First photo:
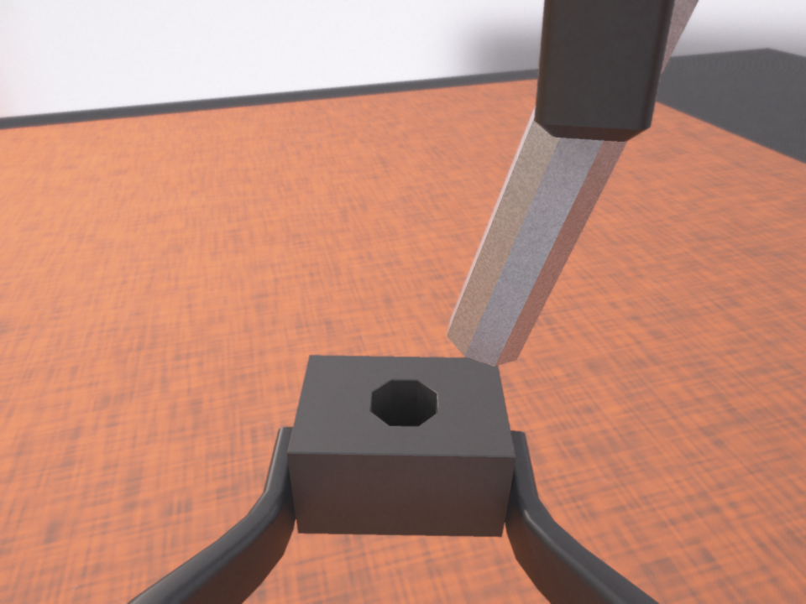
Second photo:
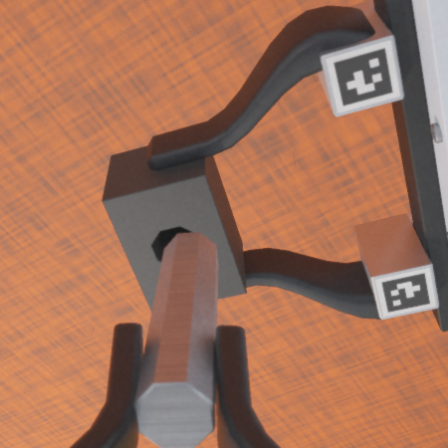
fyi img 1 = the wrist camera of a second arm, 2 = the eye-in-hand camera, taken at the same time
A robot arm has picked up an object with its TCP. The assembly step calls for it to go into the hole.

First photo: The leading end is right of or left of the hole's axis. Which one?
Right
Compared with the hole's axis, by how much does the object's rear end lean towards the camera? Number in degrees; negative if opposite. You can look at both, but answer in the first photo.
+1
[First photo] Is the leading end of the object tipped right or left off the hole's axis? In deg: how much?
14° left
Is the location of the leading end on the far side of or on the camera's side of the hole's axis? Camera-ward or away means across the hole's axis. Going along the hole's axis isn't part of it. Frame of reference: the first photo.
Camera's side
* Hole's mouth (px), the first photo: (404, 401)
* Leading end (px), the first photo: (482, 340)
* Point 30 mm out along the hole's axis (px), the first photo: (406, 276)
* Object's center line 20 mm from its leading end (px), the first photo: (525, 243)
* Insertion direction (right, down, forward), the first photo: [-0.01, 0.83, 0.55]
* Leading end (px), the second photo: (191, 256)
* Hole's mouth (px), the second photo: (177, 247)
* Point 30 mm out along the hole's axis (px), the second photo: (174, 324)
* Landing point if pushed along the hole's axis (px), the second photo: (192, 203)
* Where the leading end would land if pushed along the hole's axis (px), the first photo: (472, 432)
